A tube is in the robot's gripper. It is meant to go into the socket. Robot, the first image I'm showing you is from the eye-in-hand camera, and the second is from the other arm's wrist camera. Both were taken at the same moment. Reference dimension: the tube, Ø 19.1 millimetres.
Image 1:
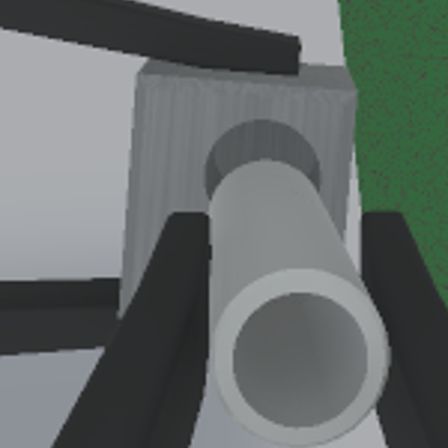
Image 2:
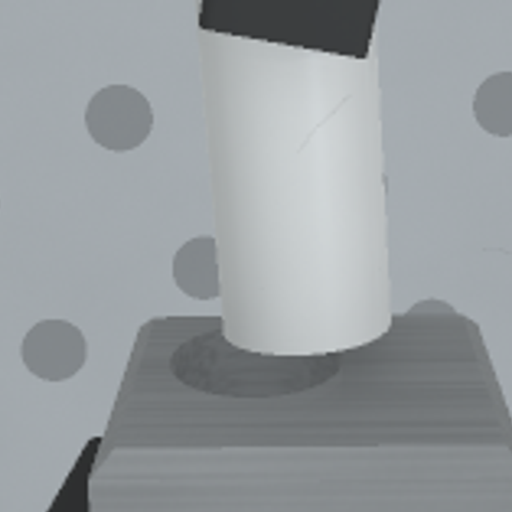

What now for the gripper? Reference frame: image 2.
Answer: Tilt the tube's tail end 3° right and 4° toward the camera, pivoting on its tip. Shift the tube 5.9 mm left and 0.9 mm toward the camera. Then slide it straight in.

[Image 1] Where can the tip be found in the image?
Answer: (265, 217)

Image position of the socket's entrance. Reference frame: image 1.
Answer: (262, 177)

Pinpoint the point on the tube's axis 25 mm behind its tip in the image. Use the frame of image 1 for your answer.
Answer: (275, 258)

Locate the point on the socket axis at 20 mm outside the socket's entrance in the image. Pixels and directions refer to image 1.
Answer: (259, 209)

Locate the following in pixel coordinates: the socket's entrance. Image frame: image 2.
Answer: (256, 358)

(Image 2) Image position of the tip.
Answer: (307, 325)

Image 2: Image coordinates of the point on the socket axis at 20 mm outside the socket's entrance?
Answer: (252, 190)

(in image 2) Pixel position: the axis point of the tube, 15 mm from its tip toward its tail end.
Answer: (298, 197)

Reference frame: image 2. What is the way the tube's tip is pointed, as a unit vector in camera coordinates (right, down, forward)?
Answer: [0.07, 0.97, 0.25]

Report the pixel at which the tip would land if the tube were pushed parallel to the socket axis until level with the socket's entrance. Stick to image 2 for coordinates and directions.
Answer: (307, 354)

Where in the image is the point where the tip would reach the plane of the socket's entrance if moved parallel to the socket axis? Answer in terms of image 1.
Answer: (266, 211)

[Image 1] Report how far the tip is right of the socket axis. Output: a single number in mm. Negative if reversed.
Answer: 0.6
